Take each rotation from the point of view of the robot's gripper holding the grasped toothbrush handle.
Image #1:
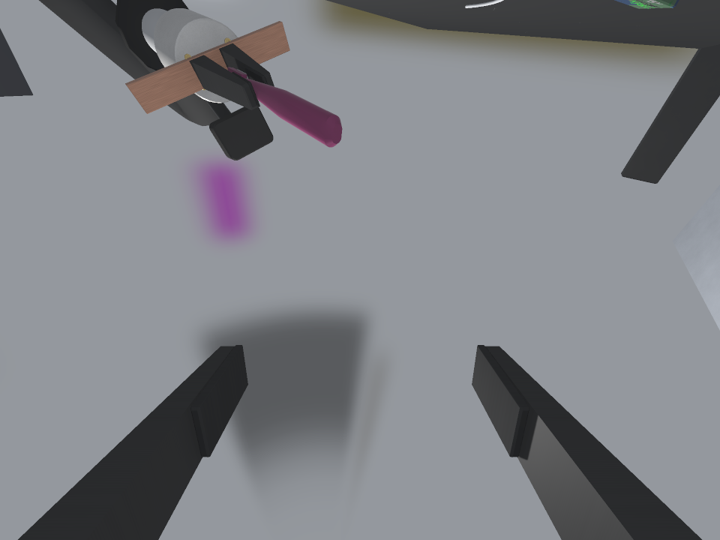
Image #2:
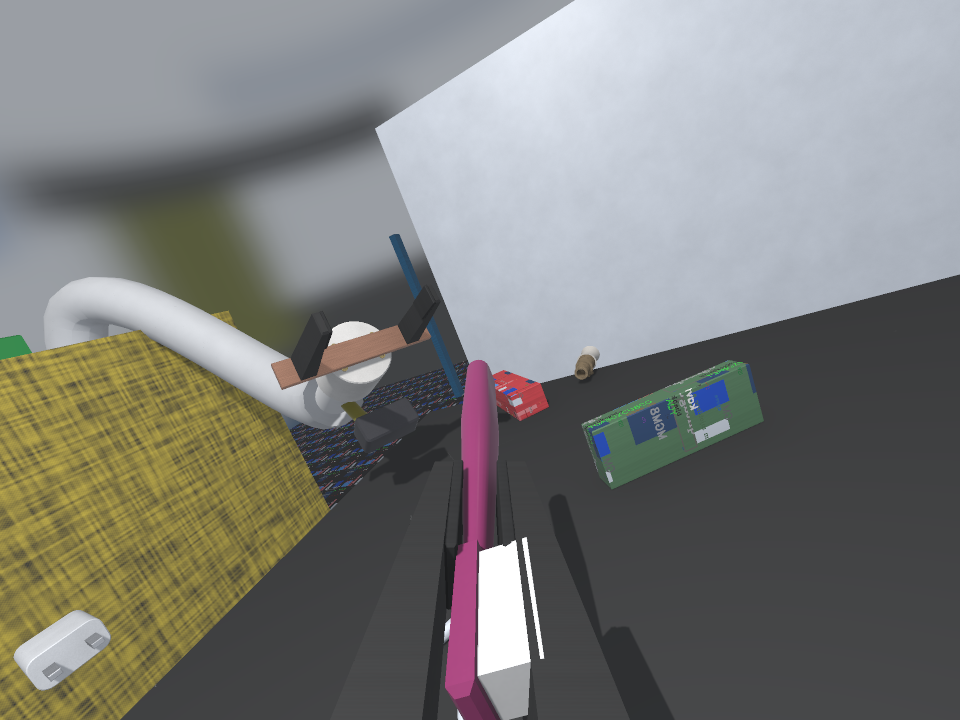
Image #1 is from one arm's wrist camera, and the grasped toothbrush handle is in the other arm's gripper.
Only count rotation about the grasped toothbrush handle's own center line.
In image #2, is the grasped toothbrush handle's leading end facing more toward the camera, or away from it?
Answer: Away
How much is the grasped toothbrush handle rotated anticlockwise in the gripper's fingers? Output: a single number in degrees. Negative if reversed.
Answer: 21
